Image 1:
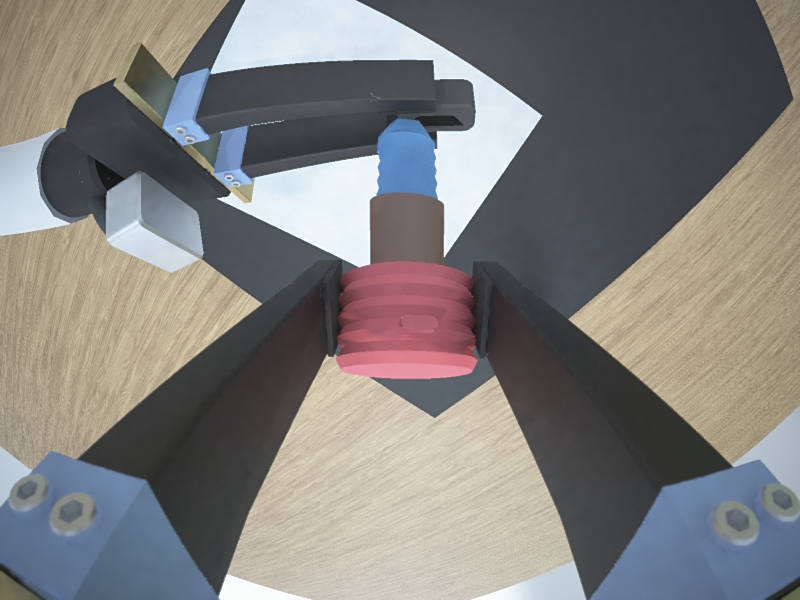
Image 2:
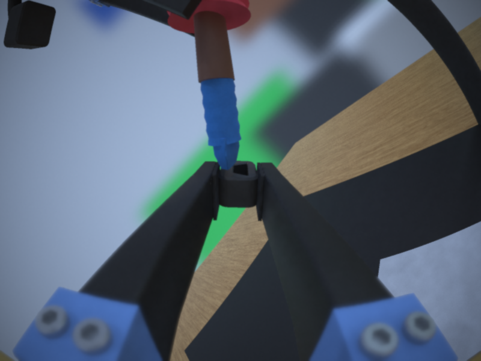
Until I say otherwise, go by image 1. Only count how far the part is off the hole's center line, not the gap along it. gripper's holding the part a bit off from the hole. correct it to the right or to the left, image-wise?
to the right
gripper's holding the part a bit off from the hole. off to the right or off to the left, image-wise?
to the left
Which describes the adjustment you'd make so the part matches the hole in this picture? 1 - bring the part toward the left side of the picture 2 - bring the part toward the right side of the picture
2
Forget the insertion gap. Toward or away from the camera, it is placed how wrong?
Too much toward the camera
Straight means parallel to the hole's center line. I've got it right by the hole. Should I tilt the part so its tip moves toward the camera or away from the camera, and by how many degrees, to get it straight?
Tip toward the camera, 8°
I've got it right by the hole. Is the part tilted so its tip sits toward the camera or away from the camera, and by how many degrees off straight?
Tip away from the camera, 8°
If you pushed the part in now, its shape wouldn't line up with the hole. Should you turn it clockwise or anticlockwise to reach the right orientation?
Turn it anticlockwise.
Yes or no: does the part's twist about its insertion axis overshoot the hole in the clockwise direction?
Yes
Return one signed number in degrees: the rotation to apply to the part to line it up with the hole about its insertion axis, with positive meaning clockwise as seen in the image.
-14
